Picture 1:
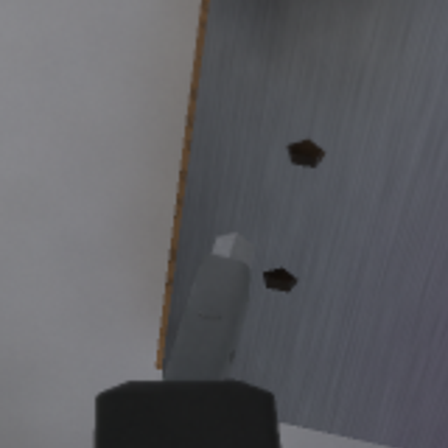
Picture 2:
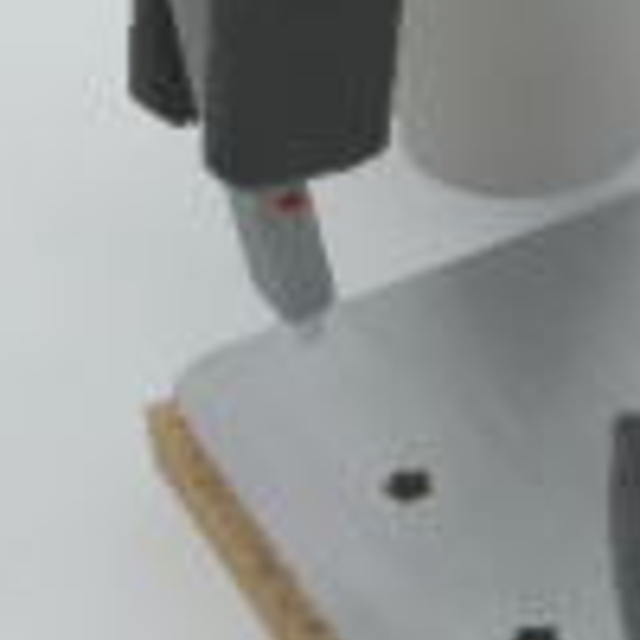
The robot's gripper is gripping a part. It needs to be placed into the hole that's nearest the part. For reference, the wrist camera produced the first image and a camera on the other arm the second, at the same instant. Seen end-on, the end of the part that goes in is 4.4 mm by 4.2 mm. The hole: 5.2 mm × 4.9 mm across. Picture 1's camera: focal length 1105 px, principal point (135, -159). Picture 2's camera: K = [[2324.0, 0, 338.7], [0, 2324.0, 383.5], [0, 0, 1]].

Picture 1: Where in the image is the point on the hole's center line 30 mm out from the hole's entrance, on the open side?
(289, 359)

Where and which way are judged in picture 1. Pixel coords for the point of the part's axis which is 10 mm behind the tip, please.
(214, 319)

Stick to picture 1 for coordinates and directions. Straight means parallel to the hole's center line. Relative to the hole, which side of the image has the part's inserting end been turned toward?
Right

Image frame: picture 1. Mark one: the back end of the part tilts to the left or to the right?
left

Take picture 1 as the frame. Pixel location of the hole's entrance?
(305, 153)

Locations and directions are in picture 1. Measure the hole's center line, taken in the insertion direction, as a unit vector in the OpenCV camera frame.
[0.19, -0.49, 0.85]

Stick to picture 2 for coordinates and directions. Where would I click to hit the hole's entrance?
(408, 485)

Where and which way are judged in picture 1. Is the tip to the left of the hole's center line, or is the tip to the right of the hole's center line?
Left

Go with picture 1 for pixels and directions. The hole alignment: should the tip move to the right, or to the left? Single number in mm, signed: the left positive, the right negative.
-7.1

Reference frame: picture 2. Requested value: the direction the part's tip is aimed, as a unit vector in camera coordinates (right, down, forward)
[0.19, 0.71, 0.68]

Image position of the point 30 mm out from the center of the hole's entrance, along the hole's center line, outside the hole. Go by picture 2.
(385, 240)

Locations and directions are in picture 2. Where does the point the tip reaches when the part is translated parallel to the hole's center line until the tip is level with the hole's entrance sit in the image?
(325, 489)

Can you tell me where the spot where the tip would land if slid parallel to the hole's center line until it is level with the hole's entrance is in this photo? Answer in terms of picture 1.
(253, 121)

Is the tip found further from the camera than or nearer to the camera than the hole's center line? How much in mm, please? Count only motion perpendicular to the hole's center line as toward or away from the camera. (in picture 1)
4.2 mm nearer

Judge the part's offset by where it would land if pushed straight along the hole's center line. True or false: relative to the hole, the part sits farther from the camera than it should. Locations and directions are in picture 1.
False

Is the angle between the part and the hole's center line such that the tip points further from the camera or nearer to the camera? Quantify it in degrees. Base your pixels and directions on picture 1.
0°

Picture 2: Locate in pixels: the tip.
(305, 332)

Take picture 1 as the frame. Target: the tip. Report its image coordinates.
(236, 245)

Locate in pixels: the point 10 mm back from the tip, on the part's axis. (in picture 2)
(283, 252)
